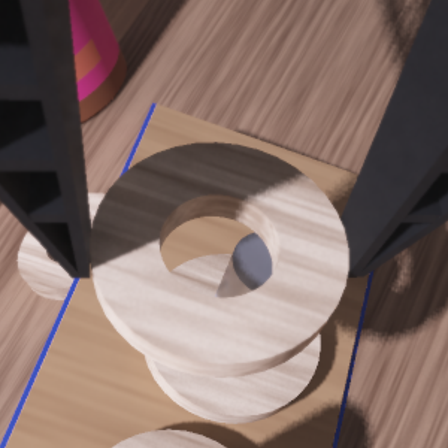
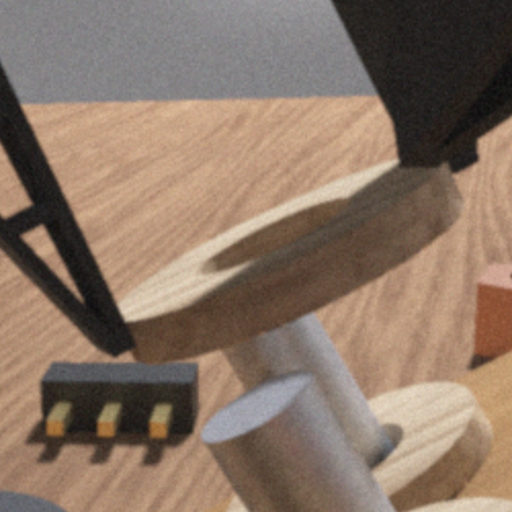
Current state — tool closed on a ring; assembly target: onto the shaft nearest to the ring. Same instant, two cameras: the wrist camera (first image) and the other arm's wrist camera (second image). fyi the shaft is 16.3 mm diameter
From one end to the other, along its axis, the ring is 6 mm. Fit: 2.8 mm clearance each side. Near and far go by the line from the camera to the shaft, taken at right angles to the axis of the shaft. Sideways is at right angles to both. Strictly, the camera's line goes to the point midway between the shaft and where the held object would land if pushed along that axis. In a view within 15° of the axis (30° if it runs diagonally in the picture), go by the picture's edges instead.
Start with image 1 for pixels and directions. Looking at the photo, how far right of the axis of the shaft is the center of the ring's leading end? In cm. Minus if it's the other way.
-1.0
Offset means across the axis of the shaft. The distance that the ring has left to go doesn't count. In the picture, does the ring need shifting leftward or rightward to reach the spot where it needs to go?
It needs shifting rightward.
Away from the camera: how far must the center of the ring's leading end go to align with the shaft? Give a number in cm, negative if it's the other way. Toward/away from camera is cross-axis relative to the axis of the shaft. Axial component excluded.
1.3
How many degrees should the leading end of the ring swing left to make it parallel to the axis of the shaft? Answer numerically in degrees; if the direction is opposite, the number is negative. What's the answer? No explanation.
5
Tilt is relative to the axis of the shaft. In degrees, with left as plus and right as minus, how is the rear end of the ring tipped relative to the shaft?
+5°
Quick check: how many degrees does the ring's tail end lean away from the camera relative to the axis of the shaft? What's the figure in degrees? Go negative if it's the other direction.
-2
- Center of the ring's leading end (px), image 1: [215, 264]
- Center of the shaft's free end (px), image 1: [269, 263]
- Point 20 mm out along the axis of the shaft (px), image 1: [302, 202]
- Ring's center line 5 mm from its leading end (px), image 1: [218, 249]
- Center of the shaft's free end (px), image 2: [256, 405]
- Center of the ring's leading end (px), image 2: [292, 279]
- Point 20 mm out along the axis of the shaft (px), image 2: [175, 274]
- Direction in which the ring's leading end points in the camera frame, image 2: [0.46, 0.87, 0.19]
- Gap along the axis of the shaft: 0.9 cm
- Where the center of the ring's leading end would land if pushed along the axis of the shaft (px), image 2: [327, 339]
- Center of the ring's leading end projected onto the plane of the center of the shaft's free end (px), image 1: [205, 289]
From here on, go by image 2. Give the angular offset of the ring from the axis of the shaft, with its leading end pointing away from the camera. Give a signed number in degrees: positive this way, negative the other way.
-1
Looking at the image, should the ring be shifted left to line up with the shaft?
Yes
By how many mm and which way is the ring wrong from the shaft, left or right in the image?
12 mm right
